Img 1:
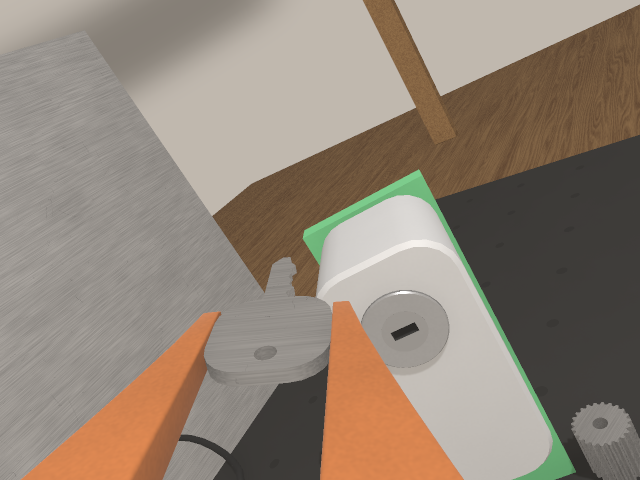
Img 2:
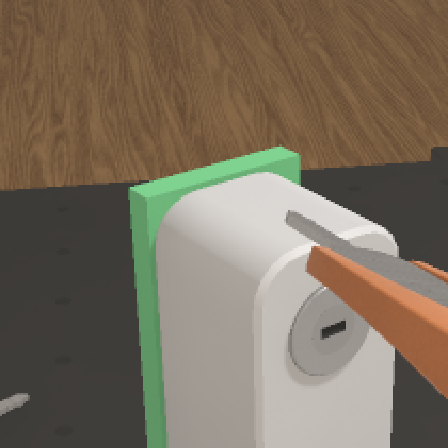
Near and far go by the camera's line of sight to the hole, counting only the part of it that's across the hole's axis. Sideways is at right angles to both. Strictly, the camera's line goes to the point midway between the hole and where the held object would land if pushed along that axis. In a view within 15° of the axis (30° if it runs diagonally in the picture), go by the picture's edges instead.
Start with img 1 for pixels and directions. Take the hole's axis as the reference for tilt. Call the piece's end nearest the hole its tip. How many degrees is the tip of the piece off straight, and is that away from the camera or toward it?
3°, toward the camera

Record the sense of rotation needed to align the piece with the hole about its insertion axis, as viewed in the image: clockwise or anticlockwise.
anticlockwise

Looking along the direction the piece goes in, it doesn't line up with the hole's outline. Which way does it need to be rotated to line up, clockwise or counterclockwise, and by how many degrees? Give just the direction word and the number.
counterclockwise 23

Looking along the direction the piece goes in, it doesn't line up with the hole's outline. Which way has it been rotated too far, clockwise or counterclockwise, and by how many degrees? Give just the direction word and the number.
clockwise 23

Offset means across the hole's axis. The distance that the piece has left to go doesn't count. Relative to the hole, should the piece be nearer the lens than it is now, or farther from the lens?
Farther

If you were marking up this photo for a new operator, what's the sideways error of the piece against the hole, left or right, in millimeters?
Left, 29.6 mm
